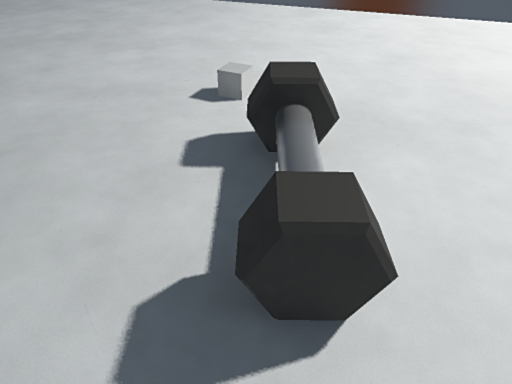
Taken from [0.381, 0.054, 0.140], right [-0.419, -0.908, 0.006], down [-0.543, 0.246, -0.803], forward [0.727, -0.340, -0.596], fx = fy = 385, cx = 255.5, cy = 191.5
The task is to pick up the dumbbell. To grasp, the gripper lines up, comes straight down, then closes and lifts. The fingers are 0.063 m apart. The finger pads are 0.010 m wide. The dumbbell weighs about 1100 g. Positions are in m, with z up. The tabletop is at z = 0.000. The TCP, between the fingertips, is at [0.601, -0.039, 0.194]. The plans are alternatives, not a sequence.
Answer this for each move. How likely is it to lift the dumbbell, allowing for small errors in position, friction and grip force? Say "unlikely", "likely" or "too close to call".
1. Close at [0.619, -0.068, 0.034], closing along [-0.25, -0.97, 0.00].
unlikely
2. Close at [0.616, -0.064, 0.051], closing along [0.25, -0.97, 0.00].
unlikely
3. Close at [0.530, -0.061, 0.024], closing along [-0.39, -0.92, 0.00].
likely
